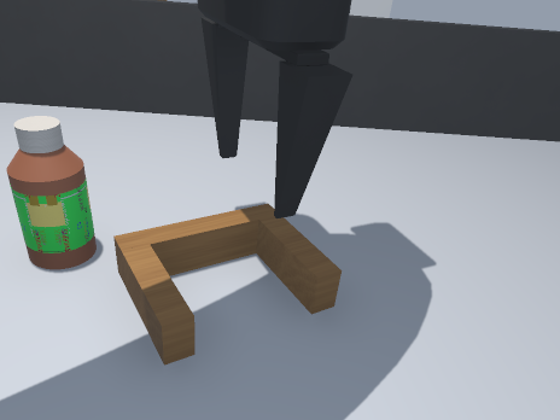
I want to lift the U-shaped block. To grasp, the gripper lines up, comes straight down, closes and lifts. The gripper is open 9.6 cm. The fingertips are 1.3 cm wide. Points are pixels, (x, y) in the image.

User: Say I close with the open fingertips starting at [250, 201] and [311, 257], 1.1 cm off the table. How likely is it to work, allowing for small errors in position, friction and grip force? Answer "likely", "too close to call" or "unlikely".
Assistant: unlikely
